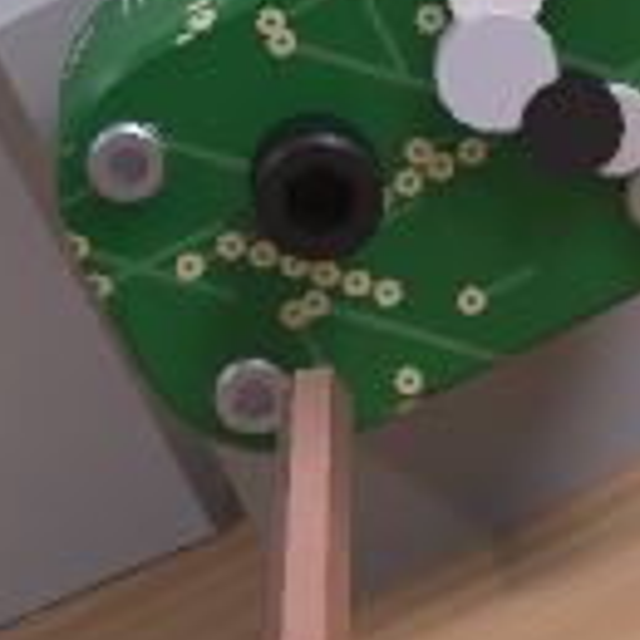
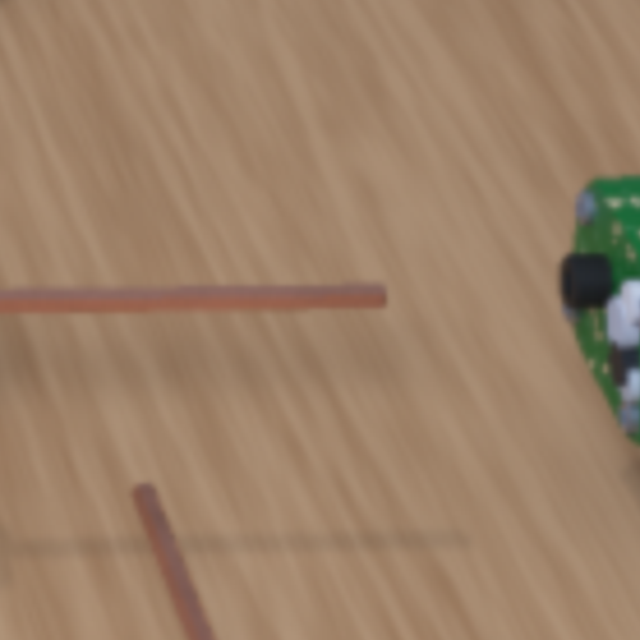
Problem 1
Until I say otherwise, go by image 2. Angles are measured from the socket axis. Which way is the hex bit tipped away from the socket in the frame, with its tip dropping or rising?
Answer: dropping

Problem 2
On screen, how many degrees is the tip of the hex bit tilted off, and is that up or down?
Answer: 2.2°, down

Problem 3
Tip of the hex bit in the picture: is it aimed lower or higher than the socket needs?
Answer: lower

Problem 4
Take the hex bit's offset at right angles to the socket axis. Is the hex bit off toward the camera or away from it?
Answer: away

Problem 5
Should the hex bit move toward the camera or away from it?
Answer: toward

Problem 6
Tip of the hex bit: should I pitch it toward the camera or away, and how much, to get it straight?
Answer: Away, 3.3°
